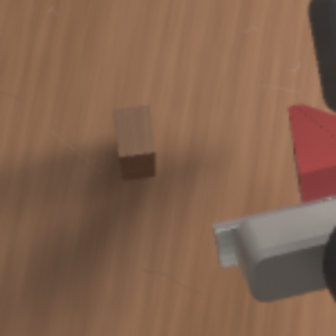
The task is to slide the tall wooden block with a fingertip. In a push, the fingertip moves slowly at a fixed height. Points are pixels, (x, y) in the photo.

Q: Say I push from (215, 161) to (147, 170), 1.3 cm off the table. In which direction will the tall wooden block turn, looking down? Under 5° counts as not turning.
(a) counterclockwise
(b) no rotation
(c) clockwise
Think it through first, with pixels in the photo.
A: In the photo, it goes mostly left.
The center of mass is at (135, 145). Projected to the push's height, it's at (135, 152).
The push's line passes below the center of mass.
Pushing left, below the center of mass, turns it clockwise.
Answer: c
